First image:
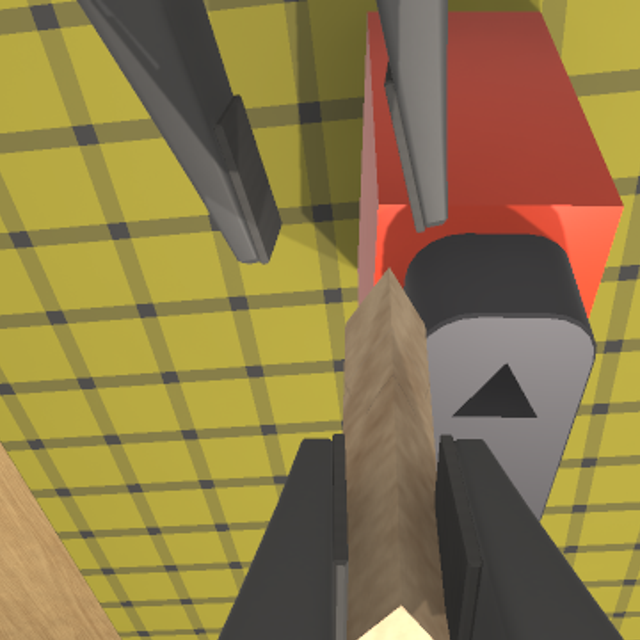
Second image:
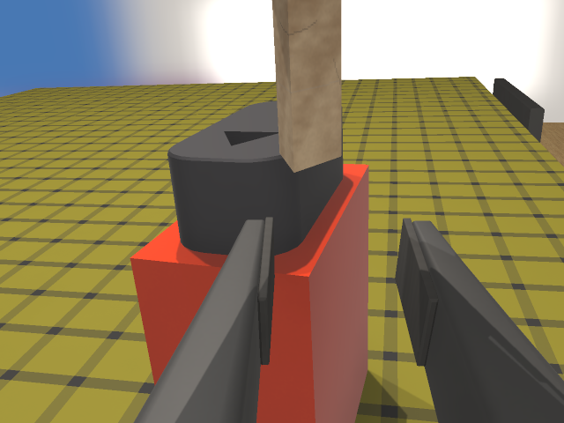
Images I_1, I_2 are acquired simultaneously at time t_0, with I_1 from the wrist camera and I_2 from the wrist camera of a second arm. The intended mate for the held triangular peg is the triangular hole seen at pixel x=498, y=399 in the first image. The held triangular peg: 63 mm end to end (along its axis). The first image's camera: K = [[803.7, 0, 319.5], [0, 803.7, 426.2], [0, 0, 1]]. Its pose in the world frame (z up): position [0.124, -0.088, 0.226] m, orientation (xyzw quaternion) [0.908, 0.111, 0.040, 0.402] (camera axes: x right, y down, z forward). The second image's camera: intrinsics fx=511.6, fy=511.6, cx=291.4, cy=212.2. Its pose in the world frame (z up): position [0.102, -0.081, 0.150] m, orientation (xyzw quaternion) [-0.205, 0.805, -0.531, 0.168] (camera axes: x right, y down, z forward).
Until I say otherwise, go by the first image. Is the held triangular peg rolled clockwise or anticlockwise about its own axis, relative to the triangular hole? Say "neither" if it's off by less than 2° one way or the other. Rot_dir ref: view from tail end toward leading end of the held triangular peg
neither

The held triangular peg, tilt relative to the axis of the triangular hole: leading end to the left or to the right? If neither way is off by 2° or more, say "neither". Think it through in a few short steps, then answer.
Leading end at (386, 306)
50 mm back along its center line: (393, 550)
If it were straight, that would be at (401, 555)
The difference has a component of 6.5 px to the left
At about 7.84 px/mm, that's 6.5 / 7.84 = 0.8 mm
Its tail end leans asin(0.8 / 50) = 1° that way, so its leading end points to the right
Answer: neither

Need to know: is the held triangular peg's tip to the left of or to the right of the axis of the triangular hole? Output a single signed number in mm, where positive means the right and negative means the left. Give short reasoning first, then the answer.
Leading end at (386, 306), triangular hole at (498, 399)
Gap along the axis ≈ 1.3 mm
Pushed straight in, it lands at (386, 301)
Its miss has a component of 98.2 px to the left
Scale that way ≈ 5.58 px/mm
Offset = 98.2 / 5.58 = 17.6 mm
Answer: -17.6

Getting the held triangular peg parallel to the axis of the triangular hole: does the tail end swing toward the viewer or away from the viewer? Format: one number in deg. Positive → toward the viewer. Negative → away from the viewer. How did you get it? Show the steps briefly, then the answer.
Leading end at (386, 306)
50 mm back along its center line: (393, 550)
If it were straight, that would be at (401, 555)
The difference has a component of 5.1 px toward the viewer
At about 4.43 px/mm, that's 5.1 / 4.43 = 1.2 mm
Its tail end leans asin(1.2 / 50) = 1° that way, so its leading end points away from the viewer
Answer: -1

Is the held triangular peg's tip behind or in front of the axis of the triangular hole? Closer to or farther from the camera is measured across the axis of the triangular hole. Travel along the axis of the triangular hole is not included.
In front

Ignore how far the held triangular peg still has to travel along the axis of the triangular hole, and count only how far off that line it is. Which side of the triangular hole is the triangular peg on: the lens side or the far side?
the lens side
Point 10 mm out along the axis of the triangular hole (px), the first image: (505, 438)
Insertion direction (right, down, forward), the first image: [0.02, -0.74, 0.67]
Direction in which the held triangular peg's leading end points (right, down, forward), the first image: [0.04, -0.73, 0.69]
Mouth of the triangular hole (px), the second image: (245, 136)
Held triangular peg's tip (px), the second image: (304, 160)
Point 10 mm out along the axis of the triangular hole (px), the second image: (242, 98)
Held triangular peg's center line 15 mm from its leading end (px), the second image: (302, 87)
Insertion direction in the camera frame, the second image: [0.05, 0.92, 0.38]
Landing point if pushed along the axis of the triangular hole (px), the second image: (305, 166)
